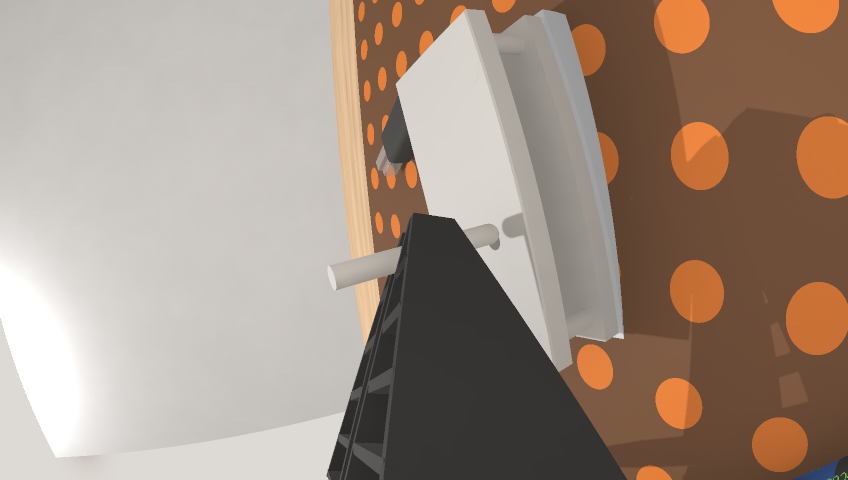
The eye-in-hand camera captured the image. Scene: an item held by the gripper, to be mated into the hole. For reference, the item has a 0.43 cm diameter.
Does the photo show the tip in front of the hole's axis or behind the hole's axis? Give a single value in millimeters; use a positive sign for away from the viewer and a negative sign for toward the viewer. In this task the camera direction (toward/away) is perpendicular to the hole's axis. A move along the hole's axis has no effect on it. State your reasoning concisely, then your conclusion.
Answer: Tip at (496, 231), hole at (493, 239)
Gap along the axis ≈ 1.4 mm
Pushed straight in, it lands at (501, 230)
Its miss has a component of 10.7 px toward the viewer
Scale that way ≈ 2.66 px/mm
Offset = 10.7 / 2.66 = 4.0 mm
Answer: -4.0

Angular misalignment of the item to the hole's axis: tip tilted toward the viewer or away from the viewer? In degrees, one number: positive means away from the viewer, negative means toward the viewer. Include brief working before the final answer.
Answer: If it were straight, the item would be seen about 55° from end-on
It's seen about 51° from end-on
Its back end leans 55 - 51 = 4° toward the viewer, so its tip points away from the viewer
Answer: +4

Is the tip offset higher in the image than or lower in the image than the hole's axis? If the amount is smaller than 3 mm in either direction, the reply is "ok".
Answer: ok

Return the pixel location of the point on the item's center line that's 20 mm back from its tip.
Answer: (412, 255)

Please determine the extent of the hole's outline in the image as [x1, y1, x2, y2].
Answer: [486, 229, 500, 250]

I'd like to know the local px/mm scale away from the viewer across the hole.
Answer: 2.6

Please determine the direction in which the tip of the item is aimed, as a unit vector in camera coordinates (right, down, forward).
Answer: [0.85, -0.23, 0.47]

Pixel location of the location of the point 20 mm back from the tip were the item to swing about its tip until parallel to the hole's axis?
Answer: (410, 257)
